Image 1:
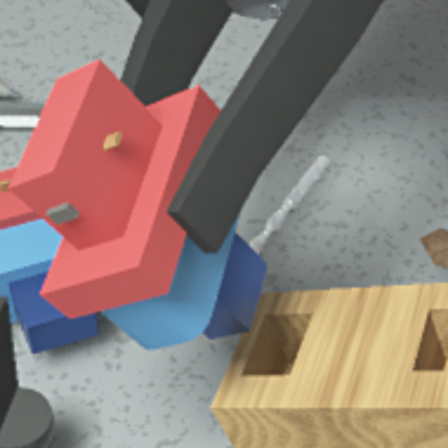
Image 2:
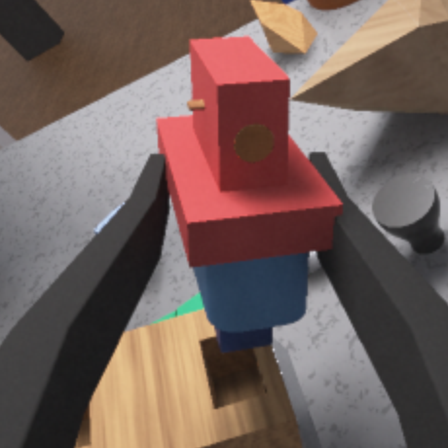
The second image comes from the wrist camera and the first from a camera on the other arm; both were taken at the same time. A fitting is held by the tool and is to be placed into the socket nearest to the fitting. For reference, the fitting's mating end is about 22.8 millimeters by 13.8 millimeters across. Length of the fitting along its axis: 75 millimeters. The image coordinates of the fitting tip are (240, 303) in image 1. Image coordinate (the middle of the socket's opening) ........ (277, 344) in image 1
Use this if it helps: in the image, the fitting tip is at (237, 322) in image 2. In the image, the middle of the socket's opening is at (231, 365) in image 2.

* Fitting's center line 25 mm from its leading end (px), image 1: (185, 249)
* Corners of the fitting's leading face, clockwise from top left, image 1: (230, 277), (267, 267), (251, 331), (212, 339)
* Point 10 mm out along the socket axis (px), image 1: (265, 319)
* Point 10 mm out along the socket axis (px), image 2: (225, 344)
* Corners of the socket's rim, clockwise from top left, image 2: (198, 340), (247, 326), (267, 393), (214, 409)
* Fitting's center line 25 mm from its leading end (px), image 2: (236, 246)
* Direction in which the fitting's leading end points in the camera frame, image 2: [0.01, 0.90, 0.44]
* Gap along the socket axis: 17 mm
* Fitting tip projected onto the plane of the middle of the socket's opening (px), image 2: (247, 359)
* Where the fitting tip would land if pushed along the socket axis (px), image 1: (261, 345)

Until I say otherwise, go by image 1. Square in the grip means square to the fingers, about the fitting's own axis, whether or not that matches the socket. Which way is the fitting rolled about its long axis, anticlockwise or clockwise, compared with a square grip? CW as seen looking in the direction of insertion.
Anticlockwise

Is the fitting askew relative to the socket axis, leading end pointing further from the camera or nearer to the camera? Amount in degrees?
1 degree further

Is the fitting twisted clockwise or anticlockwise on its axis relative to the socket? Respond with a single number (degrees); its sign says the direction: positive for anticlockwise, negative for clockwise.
1

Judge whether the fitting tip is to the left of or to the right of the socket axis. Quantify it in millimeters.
4 mm left

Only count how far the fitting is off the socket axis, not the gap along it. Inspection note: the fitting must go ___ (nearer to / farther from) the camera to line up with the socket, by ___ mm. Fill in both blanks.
Nearer to, 3 mm

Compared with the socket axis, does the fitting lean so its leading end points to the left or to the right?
Right

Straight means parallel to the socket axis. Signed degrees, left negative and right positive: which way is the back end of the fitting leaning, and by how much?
-15°

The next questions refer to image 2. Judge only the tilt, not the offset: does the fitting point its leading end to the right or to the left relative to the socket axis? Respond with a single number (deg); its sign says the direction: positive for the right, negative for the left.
-12

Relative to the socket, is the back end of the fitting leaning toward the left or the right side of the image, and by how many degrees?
Toward the right side, 12 degrees
